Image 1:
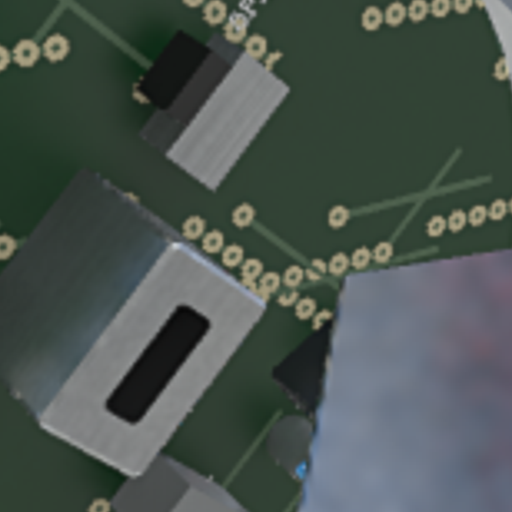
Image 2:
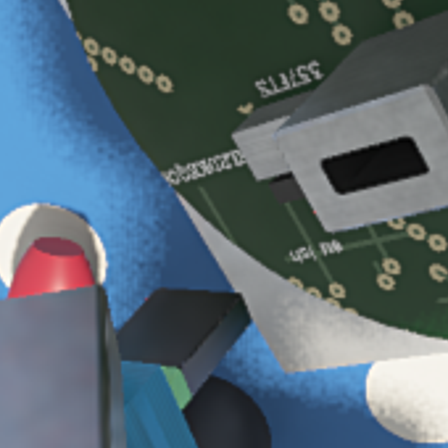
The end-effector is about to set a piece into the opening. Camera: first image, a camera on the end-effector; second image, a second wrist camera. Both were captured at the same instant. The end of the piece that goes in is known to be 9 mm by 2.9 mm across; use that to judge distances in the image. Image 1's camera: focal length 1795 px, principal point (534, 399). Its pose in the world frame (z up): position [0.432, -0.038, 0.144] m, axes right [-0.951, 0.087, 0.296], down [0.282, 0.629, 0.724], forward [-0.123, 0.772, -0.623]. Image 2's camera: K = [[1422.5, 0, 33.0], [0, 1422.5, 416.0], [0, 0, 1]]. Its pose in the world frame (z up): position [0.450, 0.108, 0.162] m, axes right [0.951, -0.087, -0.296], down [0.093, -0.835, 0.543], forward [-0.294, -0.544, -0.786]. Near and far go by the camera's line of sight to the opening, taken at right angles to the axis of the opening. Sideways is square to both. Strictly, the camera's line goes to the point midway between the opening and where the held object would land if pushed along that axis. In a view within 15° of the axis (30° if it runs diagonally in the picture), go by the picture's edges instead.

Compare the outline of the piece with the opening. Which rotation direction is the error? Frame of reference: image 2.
Clockwise
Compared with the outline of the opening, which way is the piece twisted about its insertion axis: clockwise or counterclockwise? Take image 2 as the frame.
It's twisted clockwise.
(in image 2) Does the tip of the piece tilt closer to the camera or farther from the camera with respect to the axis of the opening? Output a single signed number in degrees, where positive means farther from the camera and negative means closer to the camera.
-1
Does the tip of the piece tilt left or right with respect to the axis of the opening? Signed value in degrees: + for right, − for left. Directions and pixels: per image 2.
-1
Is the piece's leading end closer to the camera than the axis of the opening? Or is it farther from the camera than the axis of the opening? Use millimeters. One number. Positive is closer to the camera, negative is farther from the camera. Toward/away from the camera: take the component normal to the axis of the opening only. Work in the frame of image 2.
-9
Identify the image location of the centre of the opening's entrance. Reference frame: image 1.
(158, 364)
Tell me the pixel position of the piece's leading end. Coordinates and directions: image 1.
(327, 341)
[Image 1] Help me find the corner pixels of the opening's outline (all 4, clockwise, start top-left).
(181, 300), (214, 322), (135, 427), (100, 407)
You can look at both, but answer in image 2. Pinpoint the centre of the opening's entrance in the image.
(372, 166)
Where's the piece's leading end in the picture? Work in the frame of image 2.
(204, 303)
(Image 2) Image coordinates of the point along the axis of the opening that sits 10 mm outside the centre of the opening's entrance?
(311, 235)
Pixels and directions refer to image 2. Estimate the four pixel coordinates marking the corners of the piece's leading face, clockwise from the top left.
(157, 287), (241, 292), (252, 320), (169, 314)
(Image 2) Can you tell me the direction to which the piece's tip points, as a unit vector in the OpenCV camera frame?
[0.58, -0.65, 0.49]
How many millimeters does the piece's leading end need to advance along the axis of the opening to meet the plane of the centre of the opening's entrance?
15 mm
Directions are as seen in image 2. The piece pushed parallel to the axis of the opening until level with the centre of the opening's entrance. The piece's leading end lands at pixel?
(297, 201)
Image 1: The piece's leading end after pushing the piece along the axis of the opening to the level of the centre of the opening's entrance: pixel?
(220, 256)
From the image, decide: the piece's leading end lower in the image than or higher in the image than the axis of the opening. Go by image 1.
Higher
